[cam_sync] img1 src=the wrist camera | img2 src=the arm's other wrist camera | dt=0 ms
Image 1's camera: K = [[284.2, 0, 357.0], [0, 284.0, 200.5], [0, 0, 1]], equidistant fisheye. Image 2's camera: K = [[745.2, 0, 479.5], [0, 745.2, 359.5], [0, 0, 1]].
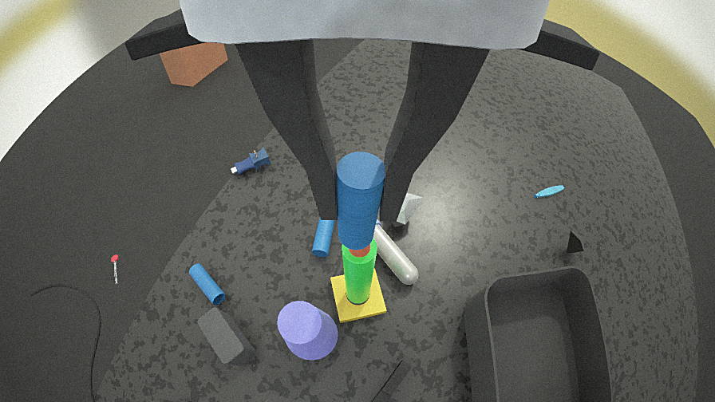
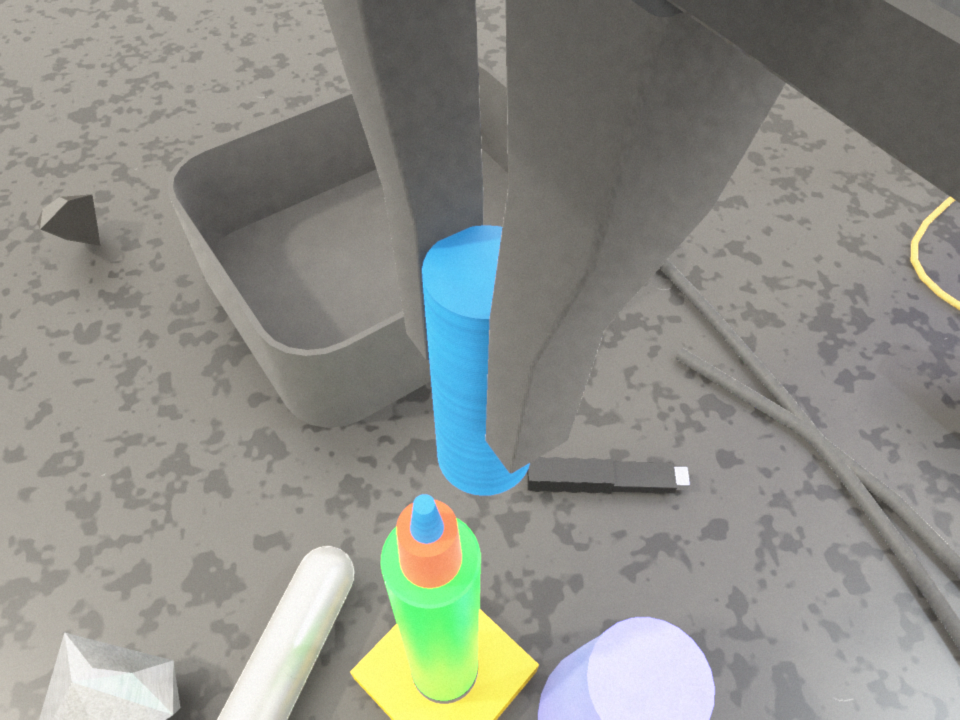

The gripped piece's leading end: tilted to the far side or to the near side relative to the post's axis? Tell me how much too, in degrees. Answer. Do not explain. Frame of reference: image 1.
1° to the far side
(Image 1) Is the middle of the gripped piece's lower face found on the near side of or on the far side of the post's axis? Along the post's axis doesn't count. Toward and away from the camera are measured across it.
Near side
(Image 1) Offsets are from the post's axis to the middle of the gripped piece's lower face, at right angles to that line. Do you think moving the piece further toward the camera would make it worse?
Yes
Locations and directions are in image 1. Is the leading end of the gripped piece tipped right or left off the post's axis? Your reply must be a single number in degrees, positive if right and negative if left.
-2
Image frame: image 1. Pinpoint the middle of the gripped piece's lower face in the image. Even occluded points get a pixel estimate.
[355, 234]
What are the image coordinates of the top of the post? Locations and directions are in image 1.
[360, 224]
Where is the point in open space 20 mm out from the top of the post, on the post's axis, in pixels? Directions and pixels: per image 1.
[361, 202]
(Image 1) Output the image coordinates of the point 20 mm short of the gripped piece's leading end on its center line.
[357, 211]
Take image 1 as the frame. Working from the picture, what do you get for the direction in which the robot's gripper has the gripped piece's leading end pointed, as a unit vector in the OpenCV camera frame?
[-0.04, 0.56, 0.83]
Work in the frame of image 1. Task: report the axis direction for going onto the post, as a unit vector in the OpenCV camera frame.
[-0.01, 0.57, 0.82]
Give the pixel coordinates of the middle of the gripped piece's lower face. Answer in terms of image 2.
[484, 454]
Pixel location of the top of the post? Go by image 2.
[424, 504]
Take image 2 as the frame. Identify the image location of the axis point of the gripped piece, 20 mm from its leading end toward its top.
[485, 388]
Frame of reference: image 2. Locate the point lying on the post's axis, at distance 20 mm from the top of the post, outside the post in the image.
[417, 452]
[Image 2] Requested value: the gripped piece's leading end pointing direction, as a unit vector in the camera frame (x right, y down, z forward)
[0.00, 0.61, 0.80]
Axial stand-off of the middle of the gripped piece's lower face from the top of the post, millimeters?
10.9 mm
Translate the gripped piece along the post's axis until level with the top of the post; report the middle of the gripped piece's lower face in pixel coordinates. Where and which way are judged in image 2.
[483, 481]
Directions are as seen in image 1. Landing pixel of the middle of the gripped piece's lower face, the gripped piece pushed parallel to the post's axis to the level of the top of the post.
[355, 244]
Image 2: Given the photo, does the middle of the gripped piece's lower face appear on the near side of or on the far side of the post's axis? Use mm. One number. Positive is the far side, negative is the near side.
+3.9
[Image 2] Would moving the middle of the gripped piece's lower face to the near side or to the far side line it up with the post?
Near side
